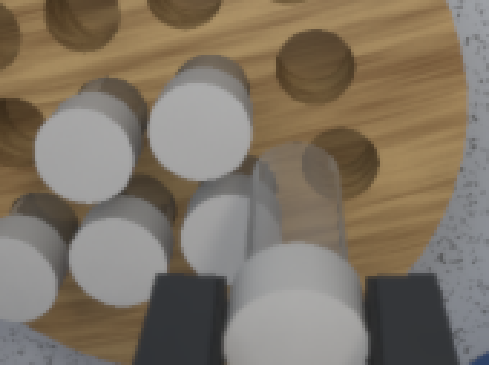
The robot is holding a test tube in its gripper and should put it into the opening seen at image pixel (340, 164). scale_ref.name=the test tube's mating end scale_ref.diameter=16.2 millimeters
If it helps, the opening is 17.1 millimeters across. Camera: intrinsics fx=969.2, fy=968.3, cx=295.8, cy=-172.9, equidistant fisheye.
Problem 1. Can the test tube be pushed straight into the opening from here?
Not yet. Tilt the test tube's back end 6 degrees toward the viewer, pivoting on its tip. Move the test tube 9 mm to the right and 10 mm away from the viewer. Then guide it straight in.
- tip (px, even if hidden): [296, 178]
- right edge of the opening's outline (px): [379, 160]
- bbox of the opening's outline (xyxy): [301, 128, 378, 199]
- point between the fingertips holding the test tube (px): [296, 299]
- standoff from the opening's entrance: 34 mm
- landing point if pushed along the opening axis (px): [294, 125]
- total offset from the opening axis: 14 mm
